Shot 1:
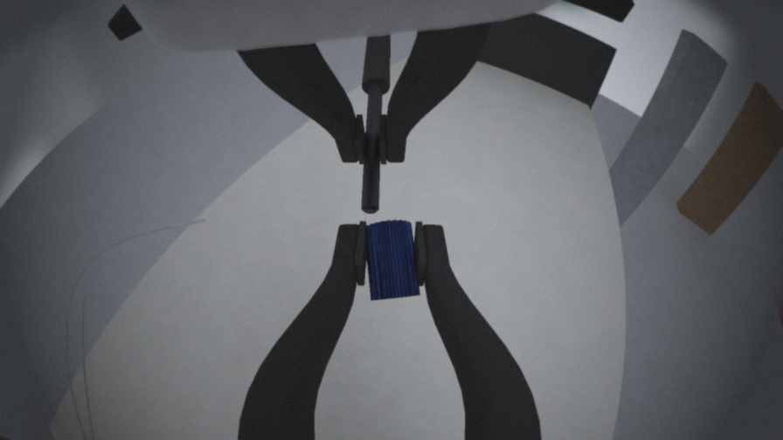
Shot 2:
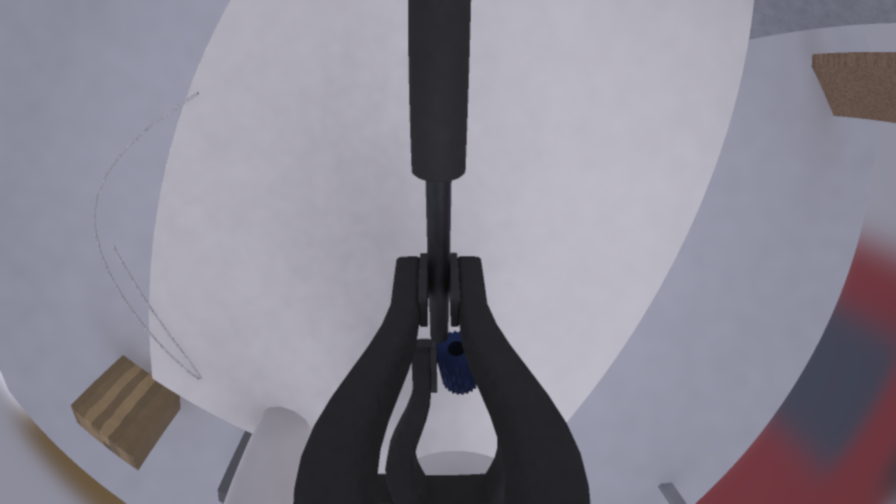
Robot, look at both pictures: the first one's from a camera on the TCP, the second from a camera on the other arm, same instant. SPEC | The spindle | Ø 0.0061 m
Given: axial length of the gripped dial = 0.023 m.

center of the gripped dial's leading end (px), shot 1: (387, 226)
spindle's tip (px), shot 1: (370, 211)
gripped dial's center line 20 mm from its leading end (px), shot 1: (394, 288)
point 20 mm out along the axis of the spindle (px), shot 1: (368, 271)
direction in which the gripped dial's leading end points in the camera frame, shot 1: [-0.11, -0.96, 0.26]
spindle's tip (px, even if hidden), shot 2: (439, 337)
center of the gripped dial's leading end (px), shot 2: (456, 348)
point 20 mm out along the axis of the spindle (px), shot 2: (439, 369)
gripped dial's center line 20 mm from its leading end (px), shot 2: (460, 374)
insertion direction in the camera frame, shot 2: [0.01, -0.81, -0.59]
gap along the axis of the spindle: 5.4 mm
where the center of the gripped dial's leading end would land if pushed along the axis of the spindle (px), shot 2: (457, 338)
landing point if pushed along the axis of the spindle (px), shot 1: (387, 211)
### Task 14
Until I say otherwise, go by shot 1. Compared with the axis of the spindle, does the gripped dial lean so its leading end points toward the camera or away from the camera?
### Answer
toward
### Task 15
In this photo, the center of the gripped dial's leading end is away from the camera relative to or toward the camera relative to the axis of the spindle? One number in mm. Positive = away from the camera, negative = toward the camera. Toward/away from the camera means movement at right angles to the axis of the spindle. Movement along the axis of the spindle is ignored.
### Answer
-0.9
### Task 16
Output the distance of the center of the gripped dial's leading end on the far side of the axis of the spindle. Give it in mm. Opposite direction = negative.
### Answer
-0.9
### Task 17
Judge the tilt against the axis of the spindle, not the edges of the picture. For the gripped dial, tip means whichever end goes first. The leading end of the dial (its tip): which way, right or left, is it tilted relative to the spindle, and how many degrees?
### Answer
Left, 7°
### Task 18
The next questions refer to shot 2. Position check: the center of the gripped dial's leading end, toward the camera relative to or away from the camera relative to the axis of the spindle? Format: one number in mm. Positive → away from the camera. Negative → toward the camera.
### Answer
-0.4
